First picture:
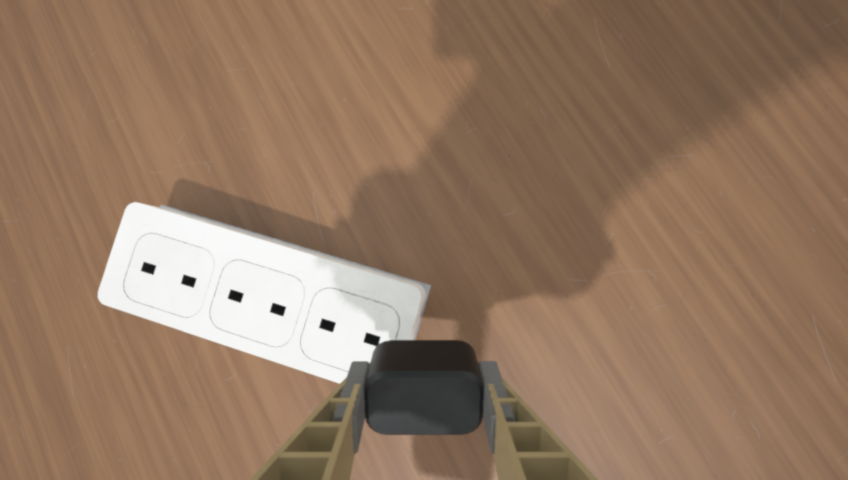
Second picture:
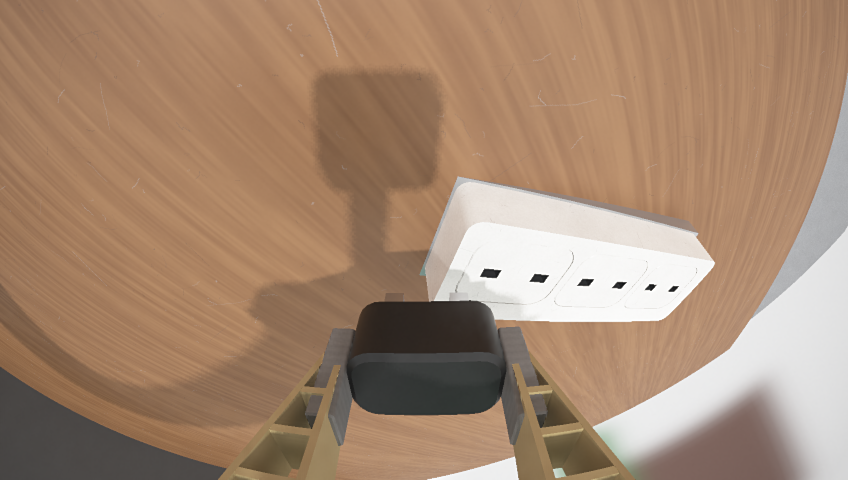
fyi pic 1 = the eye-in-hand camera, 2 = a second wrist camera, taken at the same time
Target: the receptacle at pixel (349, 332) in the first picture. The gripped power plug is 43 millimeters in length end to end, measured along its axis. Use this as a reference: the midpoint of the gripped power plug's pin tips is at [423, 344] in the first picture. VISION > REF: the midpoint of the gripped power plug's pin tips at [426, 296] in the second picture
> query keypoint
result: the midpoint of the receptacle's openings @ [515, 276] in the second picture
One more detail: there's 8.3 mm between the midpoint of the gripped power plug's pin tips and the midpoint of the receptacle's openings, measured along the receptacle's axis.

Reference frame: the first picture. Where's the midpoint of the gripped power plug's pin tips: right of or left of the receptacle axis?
Right
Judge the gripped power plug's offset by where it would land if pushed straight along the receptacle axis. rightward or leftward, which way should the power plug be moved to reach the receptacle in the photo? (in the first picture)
leftward
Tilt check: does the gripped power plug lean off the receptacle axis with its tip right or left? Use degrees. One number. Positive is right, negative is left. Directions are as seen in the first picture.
-4.8
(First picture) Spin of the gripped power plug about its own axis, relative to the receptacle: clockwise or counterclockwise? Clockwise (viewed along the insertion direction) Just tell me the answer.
Counterclockwise
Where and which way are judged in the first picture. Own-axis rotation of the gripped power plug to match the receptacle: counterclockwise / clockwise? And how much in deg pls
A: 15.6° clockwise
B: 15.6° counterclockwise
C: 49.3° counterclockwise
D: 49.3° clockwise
A
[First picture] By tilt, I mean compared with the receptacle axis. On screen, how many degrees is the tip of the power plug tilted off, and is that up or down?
18.0°, up
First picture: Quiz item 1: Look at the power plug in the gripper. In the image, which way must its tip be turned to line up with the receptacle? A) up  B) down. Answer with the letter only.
B
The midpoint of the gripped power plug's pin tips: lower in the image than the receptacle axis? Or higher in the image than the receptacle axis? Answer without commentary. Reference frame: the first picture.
Lower
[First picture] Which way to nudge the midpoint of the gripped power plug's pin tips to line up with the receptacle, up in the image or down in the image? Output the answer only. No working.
Up
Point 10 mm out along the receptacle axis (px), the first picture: [343, 335]
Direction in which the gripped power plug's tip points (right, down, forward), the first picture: [0.00, -0.24, 0.97]
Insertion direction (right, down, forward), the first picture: [0.09, 0.08, 0.99]
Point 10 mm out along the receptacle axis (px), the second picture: [522, 296]
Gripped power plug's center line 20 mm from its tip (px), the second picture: [426, 334]
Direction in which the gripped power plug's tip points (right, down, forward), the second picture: [0.01, -0.39, 0.92]
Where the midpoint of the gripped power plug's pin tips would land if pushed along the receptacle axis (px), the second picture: [424, 278]
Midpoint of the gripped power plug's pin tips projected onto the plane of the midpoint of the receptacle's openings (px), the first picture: [425, 340]
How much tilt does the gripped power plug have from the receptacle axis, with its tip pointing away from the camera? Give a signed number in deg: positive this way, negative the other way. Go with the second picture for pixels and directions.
18.7
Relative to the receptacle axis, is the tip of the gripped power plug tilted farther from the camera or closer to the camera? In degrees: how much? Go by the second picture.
18.7° farther
